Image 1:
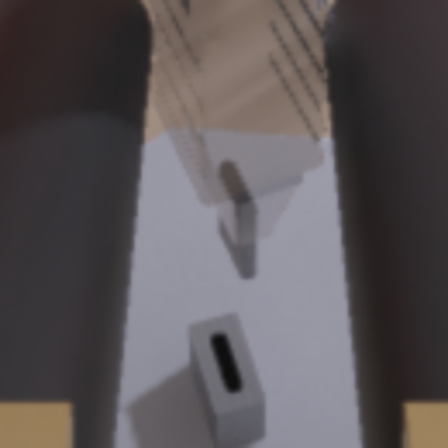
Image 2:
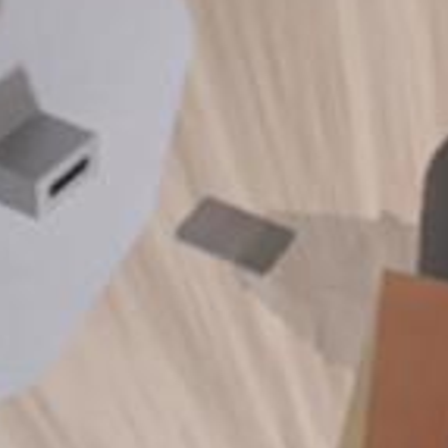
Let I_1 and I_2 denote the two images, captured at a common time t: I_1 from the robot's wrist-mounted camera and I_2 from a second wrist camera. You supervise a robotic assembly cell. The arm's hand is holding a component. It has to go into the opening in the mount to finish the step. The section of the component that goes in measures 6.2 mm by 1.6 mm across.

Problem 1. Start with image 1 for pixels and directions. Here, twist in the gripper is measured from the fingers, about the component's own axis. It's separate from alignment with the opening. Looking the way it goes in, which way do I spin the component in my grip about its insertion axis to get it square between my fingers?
Clockwise
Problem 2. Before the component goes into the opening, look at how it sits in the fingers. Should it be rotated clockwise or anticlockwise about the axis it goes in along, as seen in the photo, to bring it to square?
It should be rotated clockwise.
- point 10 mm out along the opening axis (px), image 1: [225, 302]
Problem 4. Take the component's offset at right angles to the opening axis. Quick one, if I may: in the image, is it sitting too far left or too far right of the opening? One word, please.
right
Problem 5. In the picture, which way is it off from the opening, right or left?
right
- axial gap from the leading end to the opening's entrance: 0.012 m
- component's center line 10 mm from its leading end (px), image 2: [281, 254]
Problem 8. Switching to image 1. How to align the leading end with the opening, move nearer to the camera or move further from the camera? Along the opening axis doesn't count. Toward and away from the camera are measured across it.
nearer
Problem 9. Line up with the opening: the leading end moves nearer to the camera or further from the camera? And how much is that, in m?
nearer, 0.004 m
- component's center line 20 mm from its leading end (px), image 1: [237, 114]
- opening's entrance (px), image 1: [226, 362]
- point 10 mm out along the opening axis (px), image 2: [156, 214]
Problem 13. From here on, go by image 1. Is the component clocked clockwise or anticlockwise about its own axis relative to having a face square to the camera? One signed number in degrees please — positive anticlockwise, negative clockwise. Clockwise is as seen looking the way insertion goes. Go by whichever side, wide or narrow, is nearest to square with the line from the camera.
23
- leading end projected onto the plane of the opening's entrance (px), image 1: [237, 322]
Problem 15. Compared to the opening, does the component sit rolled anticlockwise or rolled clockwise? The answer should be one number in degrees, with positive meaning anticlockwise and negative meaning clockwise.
6
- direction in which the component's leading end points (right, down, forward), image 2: [-0.90, -0.33, 0.28]
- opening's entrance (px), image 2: [69, 176]
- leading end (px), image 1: [237, 252]
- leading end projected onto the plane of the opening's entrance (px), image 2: [92, 175]
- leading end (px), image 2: [191, 216]
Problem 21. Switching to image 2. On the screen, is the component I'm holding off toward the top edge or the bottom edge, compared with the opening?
top
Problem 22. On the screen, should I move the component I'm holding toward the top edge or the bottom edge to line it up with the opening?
bottom
